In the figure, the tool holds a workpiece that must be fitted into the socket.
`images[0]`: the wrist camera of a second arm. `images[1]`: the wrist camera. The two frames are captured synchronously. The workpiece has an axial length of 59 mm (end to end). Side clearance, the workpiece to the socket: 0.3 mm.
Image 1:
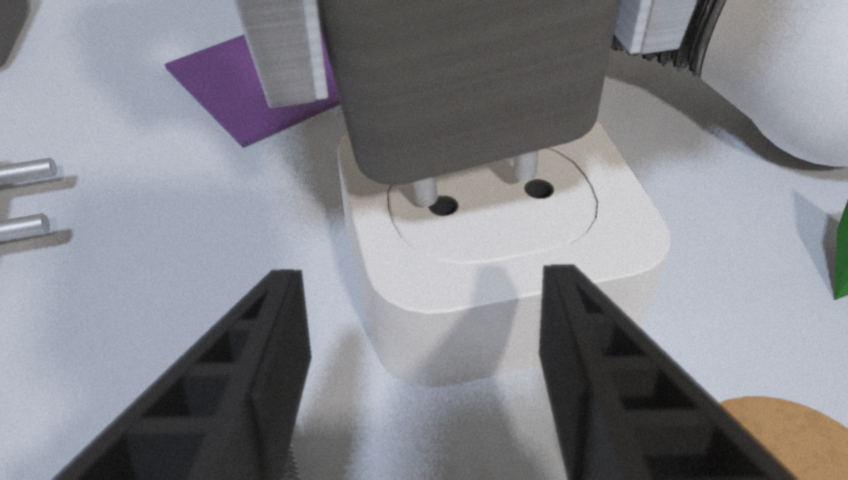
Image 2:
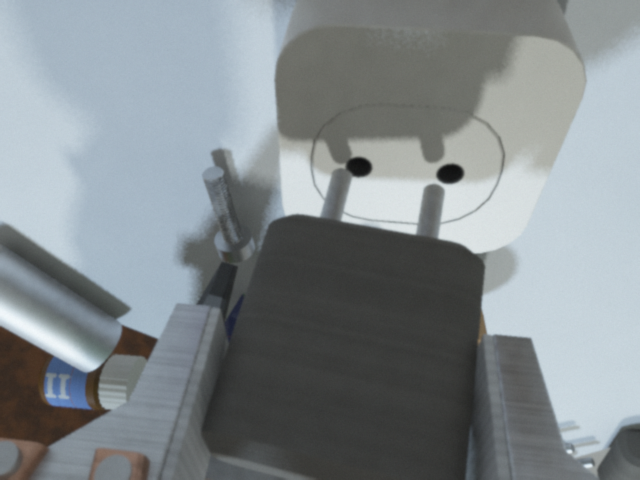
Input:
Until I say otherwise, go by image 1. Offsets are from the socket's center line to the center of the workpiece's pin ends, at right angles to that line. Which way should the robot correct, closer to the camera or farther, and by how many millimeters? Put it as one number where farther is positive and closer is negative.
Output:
+1 mm
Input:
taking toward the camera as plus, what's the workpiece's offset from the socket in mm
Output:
+1 mm
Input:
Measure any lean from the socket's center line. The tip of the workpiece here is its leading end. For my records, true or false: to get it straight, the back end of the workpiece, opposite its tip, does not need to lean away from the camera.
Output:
False
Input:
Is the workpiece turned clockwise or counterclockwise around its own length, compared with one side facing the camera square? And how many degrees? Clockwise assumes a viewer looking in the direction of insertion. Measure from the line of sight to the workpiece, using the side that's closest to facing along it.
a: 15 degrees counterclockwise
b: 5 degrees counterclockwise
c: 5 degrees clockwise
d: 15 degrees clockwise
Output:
a
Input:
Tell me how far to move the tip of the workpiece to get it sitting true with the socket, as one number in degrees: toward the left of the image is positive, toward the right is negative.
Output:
3°
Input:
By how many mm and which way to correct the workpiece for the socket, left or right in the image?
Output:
3 mm right
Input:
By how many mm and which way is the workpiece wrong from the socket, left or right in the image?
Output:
3 mm left
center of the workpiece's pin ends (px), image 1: x=475, y=185
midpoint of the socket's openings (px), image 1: x=491, y=197
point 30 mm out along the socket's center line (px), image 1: x=502, y=59
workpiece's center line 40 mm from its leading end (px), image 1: x=470, y=20
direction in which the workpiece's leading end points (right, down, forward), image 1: [0.08, 0.51, 0.86]
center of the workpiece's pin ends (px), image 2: x=388, y=180
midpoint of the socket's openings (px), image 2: x=404, y=170
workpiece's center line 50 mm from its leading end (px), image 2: x=335, y=427
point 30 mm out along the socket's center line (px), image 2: x=403, y=284
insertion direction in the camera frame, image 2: [0.12, -0.75, 0.66]
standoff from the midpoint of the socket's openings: 4 mm
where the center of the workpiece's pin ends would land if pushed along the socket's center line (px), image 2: x=388, y=169
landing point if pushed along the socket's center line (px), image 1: x=474, y=199
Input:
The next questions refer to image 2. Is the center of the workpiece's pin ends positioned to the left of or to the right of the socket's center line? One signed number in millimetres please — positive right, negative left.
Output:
-3
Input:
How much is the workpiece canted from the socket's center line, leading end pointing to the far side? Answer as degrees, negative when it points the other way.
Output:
-11
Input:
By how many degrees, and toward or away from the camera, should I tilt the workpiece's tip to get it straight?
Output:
11 degrees, away from the camera.
